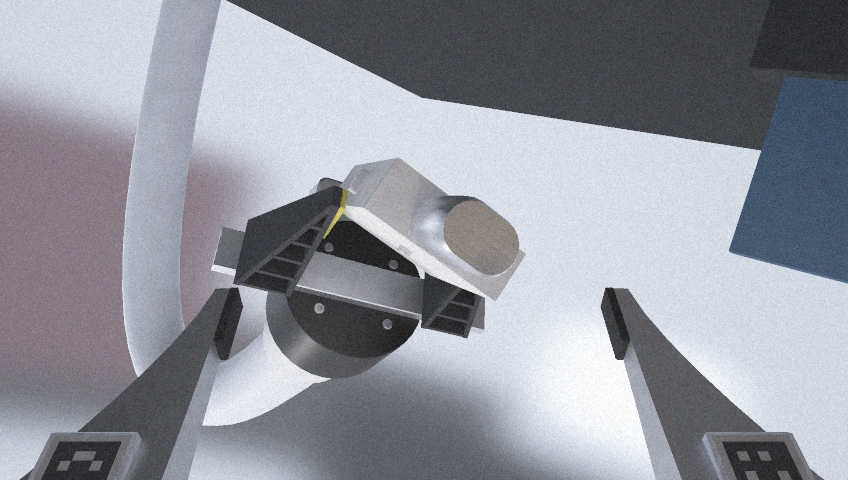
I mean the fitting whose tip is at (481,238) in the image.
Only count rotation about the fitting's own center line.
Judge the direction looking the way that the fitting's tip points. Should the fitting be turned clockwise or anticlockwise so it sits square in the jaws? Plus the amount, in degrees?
Clockwise, 19 degrees

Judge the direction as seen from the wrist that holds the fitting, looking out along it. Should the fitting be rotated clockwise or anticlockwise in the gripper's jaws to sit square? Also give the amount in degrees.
Clockwise, 19 degrees

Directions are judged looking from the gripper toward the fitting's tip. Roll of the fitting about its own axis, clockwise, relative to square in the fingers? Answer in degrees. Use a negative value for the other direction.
-19
